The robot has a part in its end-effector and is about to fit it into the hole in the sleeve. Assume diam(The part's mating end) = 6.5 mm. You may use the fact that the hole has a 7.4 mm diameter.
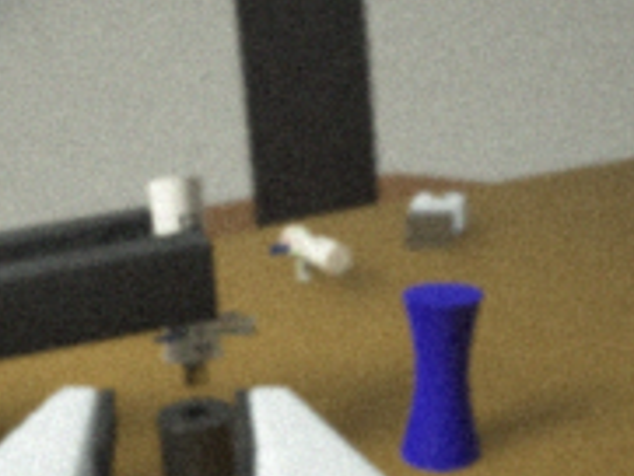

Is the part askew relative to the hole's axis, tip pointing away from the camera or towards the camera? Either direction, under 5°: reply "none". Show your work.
If it were straight, the part would be seen about 69° from end-on
It's seen about 78° from end-on
Its tail end leans 78 - 69 = 9° away from the camera, so its tip points towards the camera
So: Towards

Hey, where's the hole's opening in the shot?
(195, 411)

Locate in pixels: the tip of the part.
(196, 384)

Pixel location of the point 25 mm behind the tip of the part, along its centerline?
(187, 289)

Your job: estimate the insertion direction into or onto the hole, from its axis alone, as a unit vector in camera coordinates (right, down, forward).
[0.10, 0.94, 0.31]

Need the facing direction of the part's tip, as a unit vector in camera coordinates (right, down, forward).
[0.10, 0.98, 0.15]

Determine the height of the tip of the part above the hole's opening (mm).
7.3

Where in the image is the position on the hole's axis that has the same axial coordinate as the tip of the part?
(192, 386)

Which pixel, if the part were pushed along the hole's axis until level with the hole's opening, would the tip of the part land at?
(199, 409)

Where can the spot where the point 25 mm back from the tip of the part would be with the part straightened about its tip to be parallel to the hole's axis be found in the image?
(187, 292)
